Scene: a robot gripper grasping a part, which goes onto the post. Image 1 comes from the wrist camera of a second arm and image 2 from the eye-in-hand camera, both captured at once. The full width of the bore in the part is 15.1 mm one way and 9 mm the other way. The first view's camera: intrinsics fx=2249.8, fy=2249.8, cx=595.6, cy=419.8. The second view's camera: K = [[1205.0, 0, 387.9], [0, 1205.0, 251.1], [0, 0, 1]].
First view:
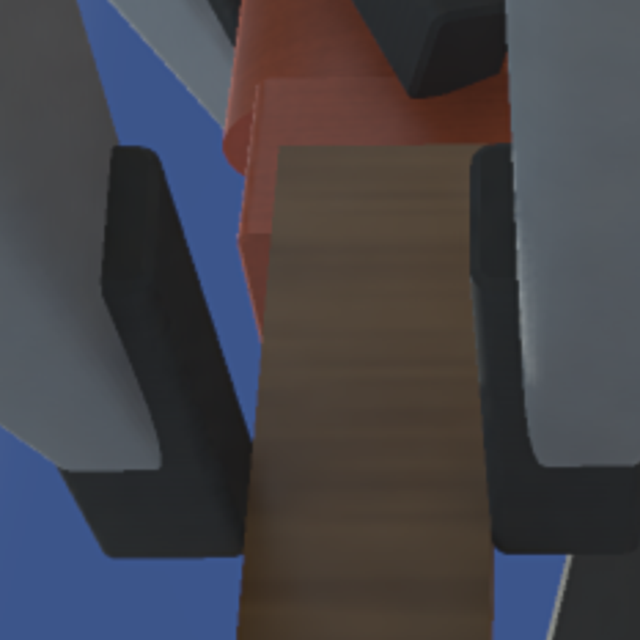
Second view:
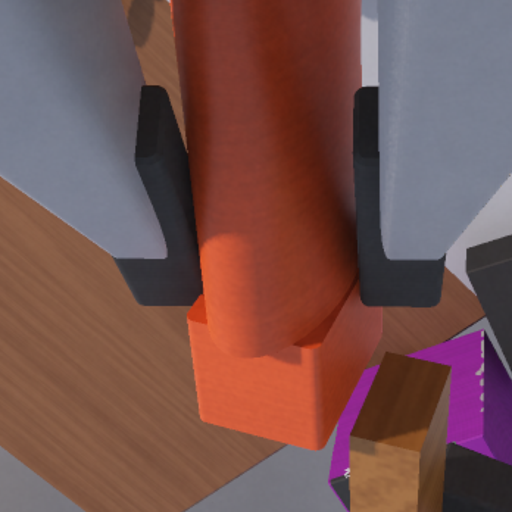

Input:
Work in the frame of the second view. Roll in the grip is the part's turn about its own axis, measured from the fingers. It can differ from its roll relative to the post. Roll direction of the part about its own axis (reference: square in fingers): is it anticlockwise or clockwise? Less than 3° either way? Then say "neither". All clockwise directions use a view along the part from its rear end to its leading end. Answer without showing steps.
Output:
Clockwise
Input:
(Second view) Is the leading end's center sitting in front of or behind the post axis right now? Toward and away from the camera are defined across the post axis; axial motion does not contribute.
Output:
Behind
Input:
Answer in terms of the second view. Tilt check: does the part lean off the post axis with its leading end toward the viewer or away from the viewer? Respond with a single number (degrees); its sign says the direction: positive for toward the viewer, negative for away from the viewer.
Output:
1
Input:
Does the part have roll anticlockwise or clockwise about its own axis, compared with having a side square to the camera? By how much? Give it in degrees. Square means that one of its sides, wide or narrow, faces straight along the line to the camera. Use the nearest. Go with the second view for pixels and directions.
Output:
25° clockwise
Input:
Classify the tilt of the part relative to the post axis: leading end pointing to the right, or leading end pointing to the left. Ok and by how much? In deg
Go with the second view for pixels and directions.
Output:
1° right
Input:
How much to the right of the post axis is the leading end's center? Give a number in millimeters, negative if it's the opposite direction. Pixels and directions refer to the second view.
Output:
-13
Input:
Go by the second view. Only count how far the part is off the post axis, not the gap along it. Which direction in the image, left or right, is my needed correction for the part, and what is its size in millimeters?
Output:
Right, 13 mm
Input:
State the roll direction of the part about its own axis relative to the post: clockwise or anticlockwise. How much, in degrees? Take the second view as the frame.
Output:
2° clockwise
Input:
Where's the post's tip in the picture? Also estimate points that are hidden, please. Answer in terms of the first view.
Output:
(390,186)
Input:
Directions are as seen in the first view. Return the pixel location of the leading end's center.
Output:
(396,303)
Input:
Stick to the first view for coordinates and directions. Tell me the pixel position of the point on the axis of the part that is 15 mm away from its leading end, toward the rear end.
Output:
(406,156)
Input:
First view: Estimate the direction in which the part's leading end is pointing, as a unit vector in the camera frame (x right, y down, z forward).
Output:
[0.00, 0.80, -0.60]
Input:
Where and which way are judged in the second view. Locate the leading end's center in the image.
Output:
(294,375)
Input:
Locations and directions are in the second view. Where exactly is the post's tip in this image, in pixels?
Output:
(402,399)
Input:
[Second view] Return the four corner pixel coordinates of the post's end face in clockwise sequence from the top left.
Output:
(385,351), (451,366), (419,452), (349,435)
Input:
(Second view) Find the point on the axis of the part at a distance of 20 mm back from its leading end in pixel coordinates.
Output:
(286,245)
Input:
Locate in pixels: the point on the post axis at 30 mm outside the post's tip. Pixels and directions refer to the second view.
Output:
(408,198)
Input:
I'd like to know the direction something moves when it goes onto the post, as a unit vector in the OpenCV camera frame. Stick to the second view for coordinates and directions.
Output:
[-0.02, 0.77, 0.63]
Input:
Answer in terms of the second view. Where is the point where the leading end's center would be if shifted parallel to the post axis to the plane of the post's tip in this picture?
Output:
(294,377)
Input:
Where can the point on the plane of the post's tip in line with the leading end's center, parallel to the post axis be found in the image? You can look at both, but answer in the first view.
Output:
(396,308)
